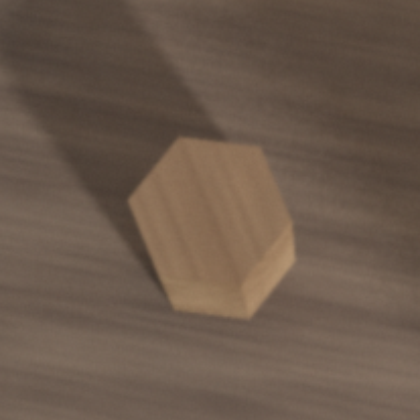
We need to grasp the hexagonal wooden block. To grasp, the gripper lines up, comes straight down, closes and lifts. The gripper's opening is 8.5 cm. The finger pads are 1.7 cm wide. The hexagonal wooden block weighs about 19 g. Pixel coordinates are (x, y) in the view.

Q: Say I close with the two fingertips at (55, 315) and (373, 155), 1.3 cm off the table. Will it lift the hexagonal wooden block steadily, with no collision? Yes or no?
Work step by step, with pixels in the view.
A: Way in: clear.
The fingers overlap it by 2.3 cm from their tips.
Width at the pads: 3.3 cm
Once gripped, the pads press on it head-on.
Weight: about 19 g
Center of mass: (215, 232), 0.1 cm horizontally from the middle of where it's gripped
The pads can hold that.
Answer: Yes
